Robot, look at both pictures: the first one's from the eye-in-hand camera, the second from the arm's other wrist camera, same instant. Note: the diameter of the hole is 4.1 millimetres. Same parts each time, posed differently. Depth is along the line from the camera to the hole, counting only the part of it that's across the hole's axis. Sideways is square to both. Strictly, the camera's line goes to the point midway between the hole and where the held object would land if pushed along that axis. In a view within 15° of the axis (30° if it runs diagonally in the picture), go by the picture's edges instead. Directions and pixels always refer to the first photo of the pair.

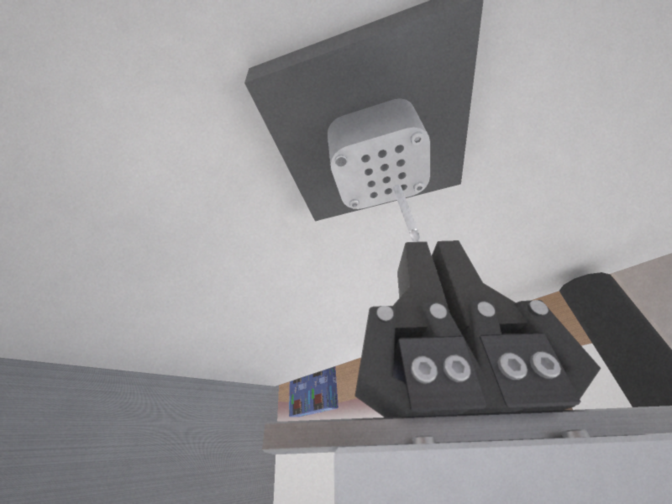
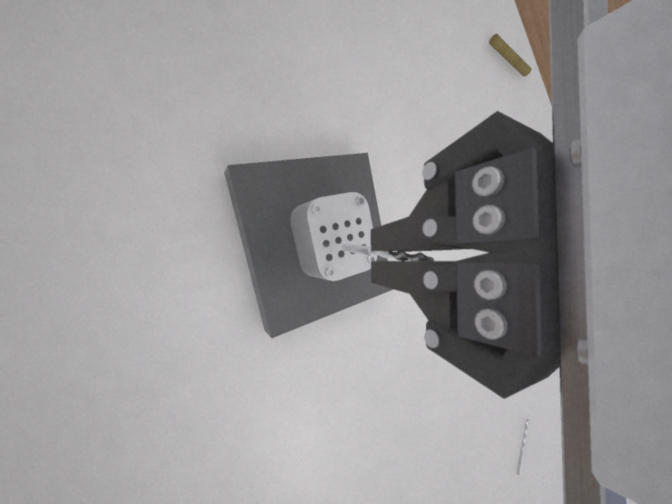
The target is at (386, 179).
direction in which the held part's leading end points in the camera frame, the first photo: [-0.14, -0.83, 0.54]
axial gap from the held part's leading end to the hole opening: 5.7 mm

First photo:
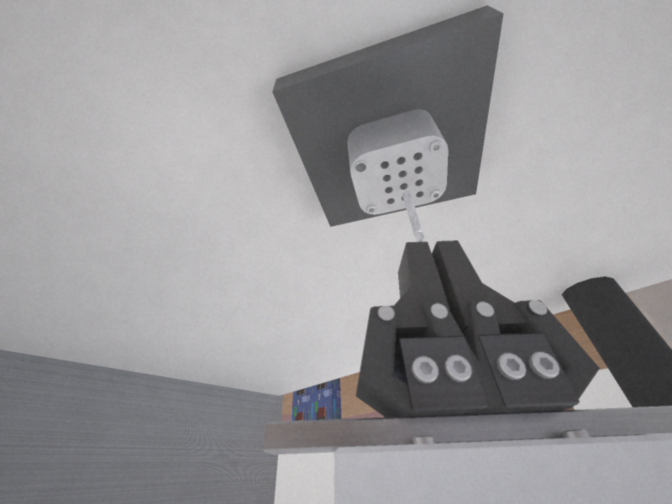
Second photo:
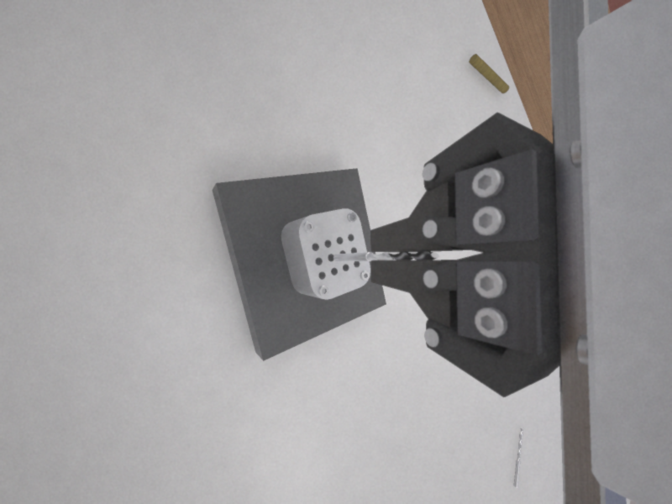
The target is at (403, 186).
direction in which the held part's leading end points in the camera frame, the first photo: [-0.03, -0.77, 0.63]
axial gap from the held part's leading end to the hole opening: 5.3 mm

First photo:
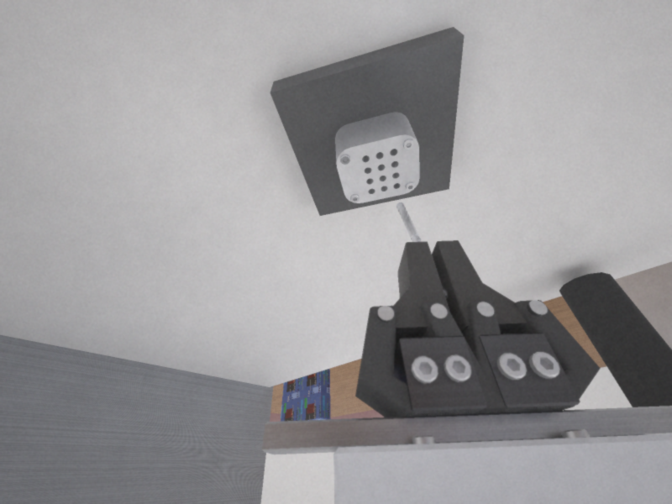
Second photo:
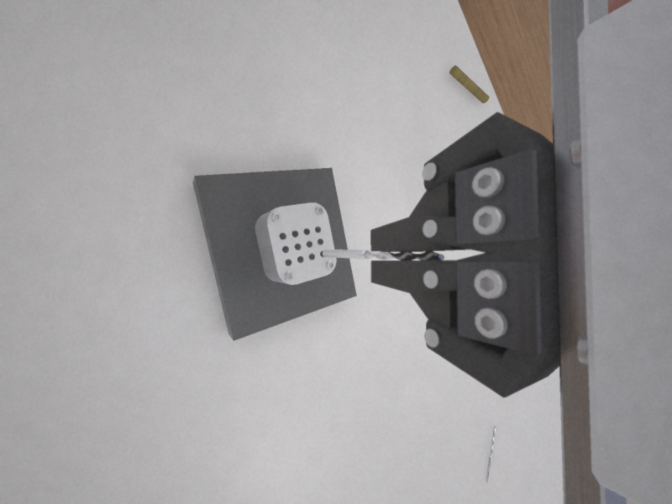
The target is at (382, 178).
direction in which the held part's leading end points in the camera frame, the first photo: [-0.07, -0.65, 0.76]
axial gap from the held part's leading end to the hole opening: 26.7 mm

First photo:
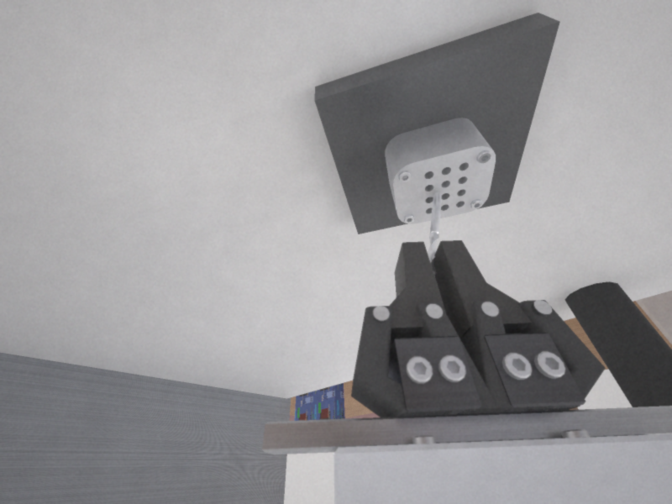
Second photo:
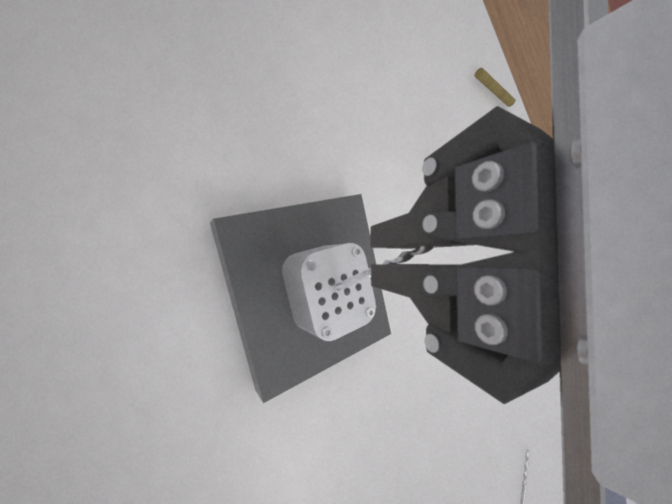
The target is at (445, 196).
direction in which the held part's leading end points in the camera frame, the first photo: [0.28, -0.74, 0.61]
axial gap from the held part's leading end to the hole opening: 0.6 mm
